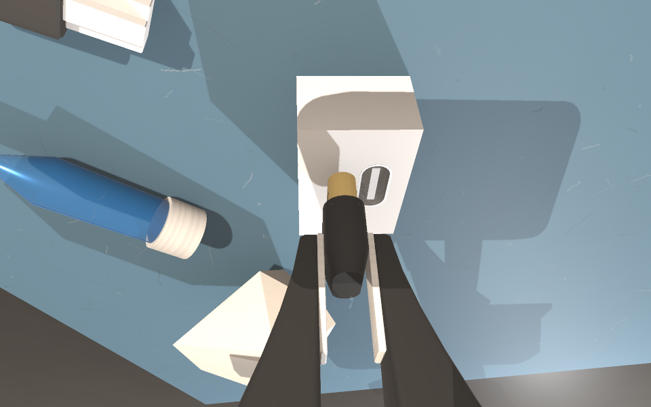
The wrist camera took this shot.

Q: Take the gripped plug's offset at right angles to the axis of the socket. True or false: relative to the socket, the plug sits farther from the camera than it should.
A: False
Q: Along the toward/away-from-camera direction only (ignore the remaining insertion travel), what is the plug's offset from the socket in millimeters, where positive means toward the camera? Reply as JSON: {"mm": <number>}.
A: {"mm": 3.8}
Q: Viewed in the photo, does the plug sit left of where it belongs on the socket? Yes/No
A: Yes
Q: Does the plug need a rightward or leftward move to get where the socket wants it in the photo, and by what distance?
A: Rightward, 8.9 mm
